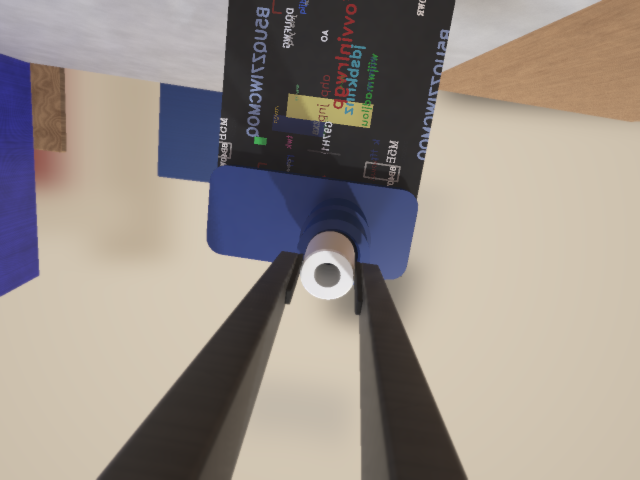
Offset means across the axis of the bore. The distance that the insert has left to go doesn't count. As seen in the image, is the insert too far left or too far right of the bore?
Too far left

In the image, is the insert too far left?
Yes

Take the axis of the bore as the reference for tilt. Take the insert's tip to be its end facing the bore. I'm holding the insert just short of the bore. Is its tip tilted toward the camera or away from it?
Toward the camera.

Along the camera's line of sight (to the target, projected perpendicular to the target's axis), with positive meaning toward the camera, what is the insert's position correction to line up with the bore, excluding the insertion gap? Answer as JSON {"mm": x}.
{"mm": -0.7}

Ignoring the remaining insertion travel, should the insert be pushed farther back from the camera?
Yes.
